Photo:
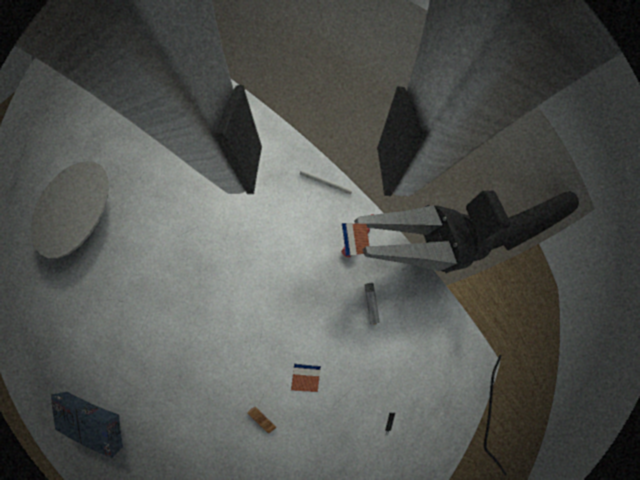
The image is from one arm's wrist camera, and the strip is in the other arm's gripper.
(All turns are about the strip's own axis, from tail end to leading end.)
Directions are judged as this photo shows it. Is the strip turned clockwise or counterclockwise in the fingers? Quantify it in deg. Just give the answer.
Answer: Clockwise, 15°
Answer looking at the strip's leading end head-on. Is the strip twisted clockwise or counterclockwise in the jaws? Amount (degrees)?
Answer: Clockwise, 15°
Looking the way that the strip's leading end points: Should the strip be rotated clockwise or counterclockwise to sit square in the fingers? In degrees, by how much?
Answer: Clockwise, 15°
